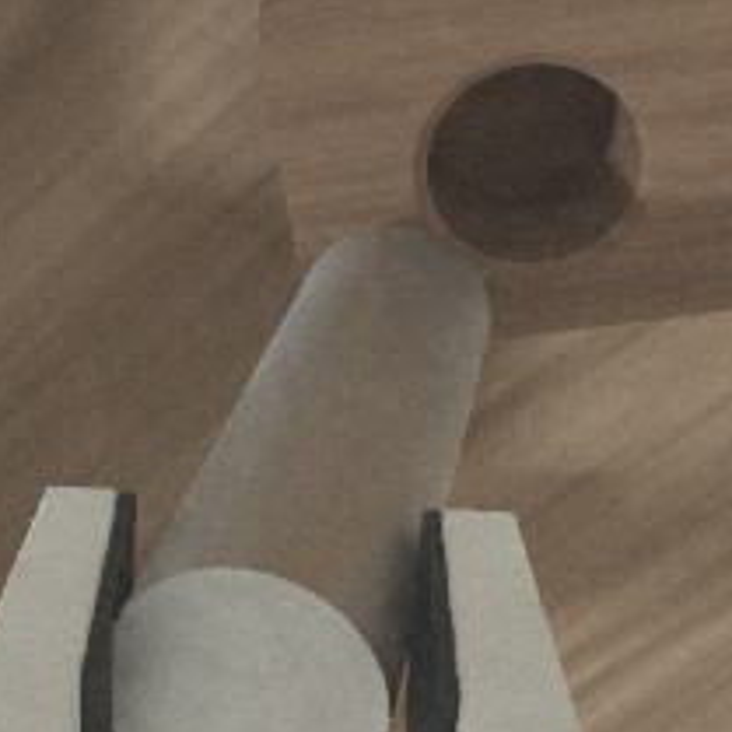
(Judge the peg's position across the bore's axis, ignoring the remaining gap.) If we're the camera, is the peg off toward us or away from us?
away from us

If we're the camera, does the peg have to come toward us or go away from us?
toward us

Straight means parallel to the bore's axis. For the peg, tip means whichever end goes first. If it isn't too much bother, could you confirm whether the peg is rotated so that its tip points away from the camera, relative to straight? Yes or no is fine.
Yes

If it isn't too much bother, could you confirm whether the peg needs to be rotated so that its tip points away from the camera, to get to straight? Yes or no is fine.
No

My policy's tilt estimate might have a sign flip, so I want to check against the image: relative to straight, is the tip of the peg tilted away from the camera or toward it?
The tip is tilted away from the camera.

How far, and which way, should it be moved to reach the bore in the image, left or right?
15.6 mm right

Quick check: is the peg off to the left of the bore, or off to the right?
It's off to the left.

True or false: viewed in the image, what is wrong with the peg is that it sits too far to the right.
False

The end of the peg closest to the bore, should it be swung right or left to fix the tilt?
It should be swung left.
